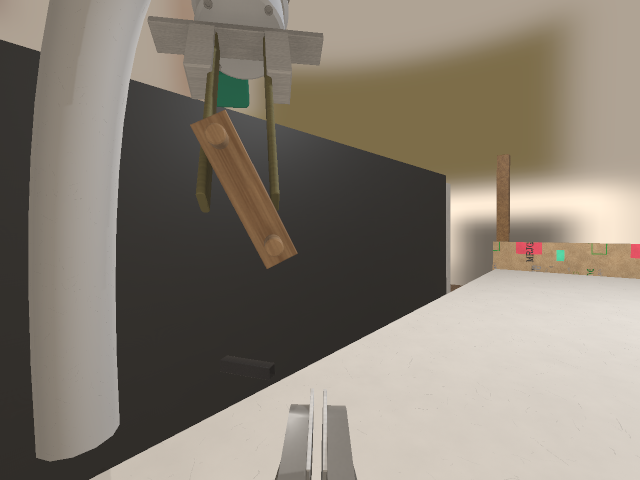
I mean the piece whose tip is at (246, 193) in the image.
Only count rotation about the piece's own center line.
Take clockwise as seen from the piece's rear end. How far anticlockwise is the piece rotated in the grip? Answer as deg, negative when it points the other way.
-25.2
